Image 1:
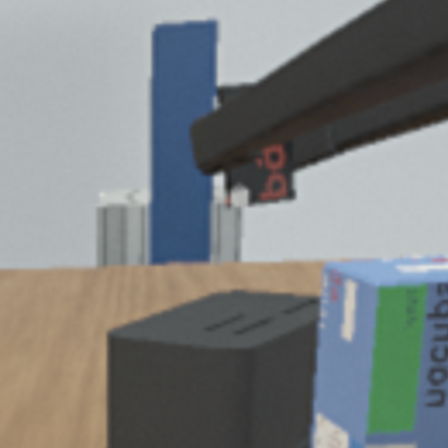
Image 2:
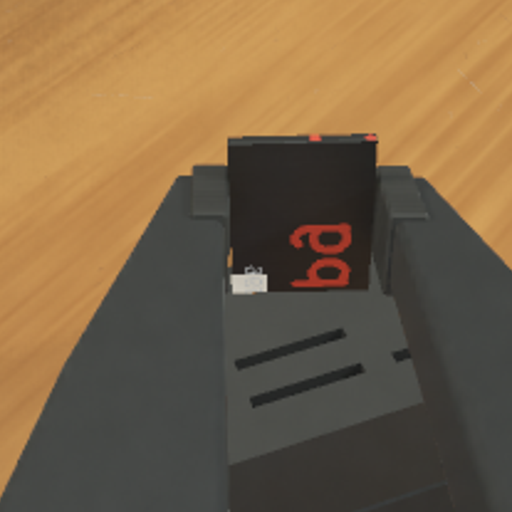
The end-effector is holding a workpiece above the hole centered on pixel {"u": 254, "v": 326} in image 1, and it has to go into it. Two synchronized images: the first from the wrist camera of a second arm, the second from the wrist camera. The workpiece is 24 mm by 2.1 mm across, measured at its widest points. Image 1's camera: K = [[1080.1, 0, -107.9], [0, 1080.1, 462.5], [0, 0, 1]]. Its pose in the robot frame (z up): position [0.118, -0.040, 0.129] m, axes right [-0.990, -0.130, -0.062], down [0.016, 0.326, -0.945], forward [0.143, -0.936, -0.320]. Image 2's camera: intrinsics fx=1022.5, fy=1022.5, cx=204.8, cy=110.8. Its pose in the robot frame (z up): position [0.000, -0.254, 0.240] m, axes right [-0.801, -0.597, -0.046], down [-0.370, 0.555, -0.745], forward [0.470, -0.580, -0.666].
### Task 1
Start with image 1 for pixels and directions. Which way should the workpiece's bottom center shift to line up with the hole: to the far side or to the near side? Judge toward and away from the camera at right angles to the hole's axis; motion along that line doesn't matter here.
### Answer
far side

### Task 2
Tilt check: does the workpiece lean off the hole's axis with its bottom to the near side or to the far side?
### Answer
near side

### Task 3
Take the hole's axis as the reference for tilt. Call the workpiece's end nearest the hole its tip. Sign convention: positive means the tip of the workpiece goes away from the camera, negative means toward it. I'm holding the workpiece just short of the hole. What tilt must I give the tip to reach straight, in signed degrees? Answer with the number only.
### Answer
7

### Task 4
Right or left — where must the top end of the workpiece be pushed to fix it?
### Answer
It must be pushed to the right.

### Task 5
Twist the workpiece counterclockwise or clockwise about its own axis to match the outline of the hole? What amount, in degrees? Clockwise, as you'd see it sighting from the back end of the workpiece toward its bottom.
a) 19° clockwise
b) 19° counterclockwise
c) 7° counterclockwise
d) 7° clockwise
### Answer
b

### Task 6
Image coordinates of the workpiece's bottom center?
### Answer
[261, 204]

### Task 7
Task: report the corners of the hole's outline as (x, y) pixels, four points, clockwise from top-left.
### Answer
[230, 333], [269, 317], [277, 318], [239, 334]

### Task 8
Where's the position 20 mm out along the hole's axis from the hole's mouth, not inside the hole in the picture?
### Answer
[257, 255]

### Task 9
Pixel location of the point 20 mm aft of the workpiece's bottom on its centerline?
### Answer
[256, 129]

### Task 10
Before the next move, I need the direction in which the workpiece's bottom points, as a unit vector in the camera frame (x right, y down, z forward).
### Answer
[0.14, 0.98, 0.17]

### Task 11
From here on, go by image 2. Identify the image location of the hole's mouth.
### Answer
[307, 384]

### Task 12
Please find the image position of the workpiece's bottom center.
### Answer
[299, 288]

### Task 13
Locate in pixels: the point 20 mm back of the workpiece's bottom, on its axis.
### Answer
[301, 198]

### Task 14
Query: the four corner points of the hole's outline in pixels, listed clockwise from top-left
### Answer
[248, 397], [360, 362], [366, 372], [253, 408]

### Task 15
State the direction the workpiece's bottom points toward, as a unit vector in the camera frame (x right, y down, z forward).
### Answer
[0.04, 0.85, 0.53]

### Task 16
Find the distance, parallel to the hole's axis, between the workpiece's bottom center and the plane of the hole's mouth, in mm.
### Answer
34.3 mm

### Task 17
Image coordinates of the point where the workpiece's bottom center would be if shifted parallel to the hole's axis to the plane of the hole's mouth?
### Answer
[297, 396]

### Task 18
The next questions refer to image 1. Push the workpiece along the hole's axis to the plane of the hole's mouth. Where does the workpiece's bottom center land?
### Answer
[256, 328]

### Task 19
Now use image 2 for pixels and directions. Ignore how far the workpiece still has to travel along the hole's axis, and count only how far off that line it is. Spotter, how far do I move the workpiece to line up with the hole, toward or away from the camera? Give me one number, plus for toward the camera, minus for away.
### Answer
-2.9 mm

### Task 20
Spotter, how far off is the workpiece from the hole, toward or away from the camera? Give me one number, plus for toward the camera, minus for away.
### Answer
+2.9 mm
